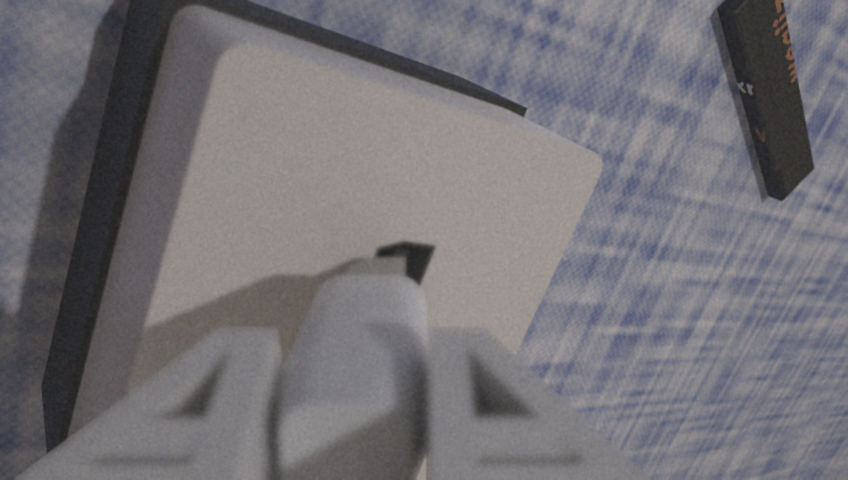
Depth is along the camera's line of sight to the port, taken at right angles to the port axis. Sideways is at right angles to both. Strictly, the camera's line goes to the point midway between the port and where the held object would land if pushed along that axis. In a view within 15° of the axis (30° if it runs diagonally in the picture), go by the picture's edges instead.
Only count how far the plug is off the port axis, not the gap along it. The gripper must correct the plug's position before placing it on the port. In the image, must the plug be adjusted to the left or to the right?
To the right
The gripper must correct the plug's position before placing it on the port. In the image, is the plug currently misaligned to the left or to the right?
To the left
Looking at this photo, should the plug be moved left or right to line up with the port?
It should be moved right.
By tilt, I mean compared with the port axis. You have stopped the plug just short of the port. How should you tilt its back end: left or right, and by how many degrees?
Right, 15°
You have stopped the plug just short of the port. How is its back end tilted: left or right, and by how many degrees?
Left, 15°
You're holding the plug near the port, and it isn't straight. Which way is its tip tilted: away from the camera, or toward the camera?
away
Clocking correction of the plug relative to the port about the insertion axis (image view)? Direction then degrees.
CW 20 deg
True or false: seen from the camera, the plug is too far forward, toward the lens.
True
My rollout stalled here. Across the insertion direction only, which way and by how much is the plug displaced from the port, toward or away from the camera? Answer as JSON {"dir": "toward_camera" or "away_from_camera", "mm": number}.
{"dir": "toward_camera", "mm": 4.2}
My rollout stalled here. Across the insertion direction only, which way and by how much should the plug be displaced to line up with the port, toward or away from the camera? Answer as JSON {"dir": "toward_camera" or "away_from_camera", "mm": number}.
{"dir": "away_from_camera", "mm": 4.2}
